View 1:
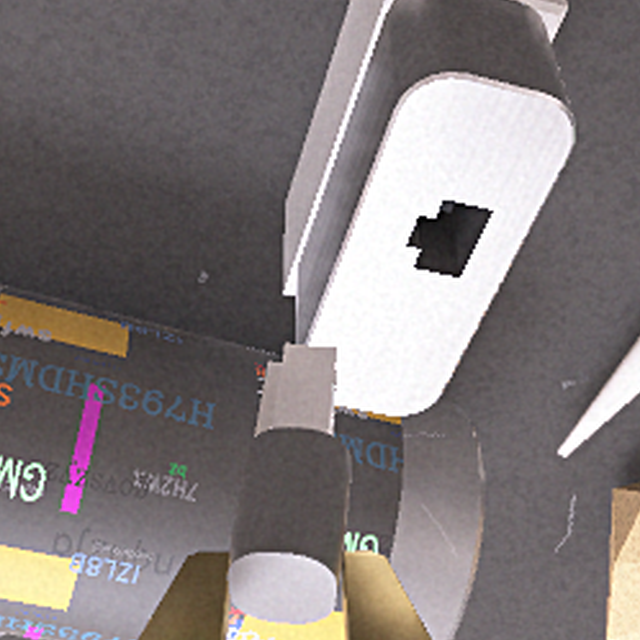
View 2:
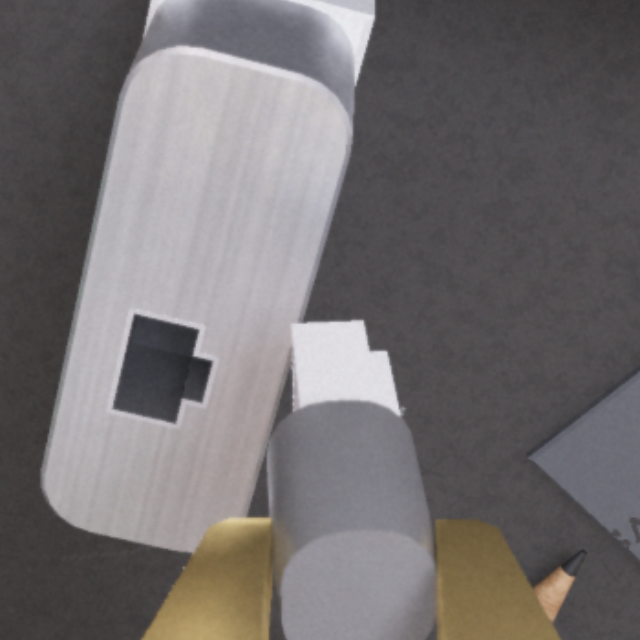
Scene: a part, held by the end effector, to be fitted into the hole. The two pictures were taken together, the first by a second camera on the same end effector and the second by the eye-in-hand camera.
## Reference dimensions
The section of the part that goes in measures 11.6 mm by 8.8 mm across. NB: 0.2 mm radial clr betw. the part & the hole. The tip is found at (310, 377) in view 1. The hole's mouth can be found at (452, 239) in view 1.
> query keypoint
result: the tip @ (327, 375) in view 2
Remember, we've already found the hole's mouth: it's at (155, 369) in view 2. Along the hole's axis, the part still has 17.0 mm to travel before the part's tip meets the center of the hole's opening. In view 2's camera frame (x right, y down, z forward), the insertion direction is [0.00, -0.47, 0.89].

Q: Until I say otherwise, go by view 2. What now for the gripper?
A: Swing the part's back end 6° to the left, pivoting on its tip. Roll it 15° clockwise, as seen from its back end. Shift the part 17 mm to the left and 12 mm further from the camera. Then slide it straight in.
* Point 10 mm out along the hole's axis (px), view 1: (459, 288)
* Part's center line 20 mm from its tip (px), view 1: (294, 496)
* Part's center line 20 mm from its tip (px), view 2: (345, 499)
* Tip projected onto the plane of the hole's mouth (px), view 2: (332, 294)
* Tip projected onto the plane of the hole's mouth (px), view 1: (310, 290)
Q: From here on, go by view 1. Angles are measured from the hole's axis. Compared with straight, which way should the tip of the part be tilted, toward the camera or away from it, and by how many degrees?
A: Toward the camera, 2°
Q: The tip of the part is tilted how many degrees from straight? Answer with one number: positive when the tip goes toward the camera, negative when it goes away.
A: -2°
